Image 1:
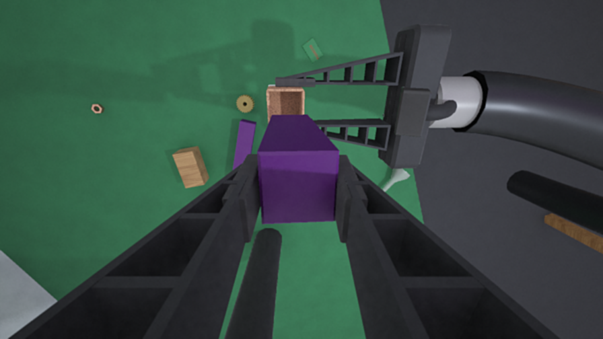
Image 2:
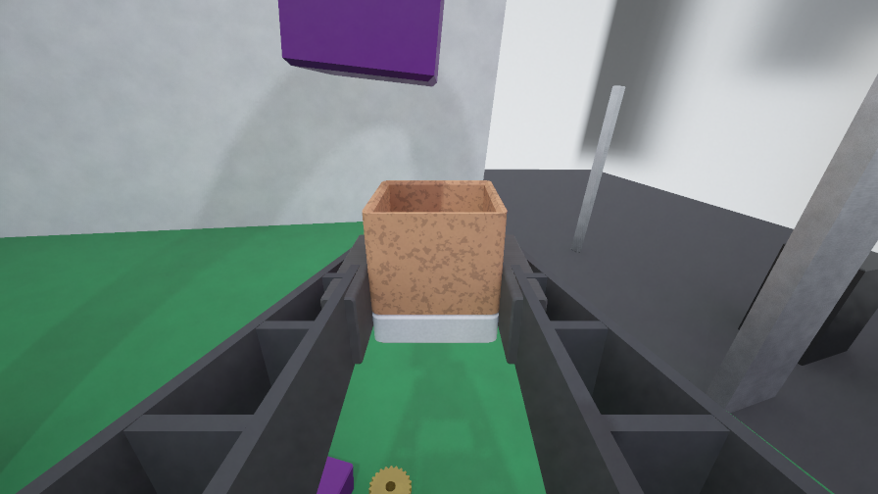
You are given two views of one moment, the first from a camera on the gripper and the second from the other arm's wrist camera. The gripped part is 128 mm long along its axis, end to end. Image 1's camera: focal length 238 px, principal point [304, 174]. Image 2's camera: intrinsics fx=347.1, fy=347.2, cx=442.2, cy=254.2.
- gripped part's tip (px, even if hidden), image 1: [290, 132]
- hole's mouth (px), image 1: [285, 108]
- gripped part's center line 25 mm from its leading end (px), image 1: [290, 137]
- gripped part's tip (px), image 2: [372, 77]
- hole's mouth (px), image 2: [435, 194]
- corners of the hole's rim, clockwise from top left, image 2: [388, 181], [484, 181], [498, 211], [370, 211]
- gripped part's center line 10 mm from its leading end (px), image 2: [373, 29]
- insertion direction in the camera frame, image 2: [0.00, 0.91, 0.42]
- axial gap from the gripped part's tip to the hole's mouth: 30 mm
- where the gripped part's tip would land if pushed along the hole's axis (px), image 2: [381, 196]
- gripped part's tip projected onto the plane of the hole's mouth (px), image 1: [288, 123]

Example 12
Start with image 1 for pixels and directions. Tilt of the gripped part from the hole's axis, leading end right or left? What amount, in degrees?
0.9° right

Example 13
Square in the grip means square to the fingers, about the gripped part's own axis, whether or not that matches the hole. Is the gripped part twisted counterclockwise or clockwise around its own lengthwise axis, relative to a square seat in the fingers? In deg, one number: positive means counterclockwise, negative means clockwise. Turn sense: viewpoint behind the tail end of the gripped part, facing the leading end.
0.2

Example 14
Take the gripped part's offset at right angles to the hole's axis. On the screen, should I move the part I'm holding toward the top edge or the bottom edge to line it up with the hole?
top

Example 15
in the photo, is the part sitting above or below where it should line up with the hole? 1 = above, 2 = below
2

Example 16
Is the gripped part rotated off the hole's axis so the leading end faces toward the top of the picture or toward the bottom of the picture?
down

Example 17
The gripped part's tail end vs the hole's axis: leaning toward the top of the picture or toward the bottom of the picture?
up

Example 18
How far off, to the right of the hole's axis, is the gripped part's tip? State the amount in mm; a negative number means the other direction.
2

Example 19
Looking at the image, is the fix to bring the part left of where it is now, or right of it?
The fix is to bring it left.
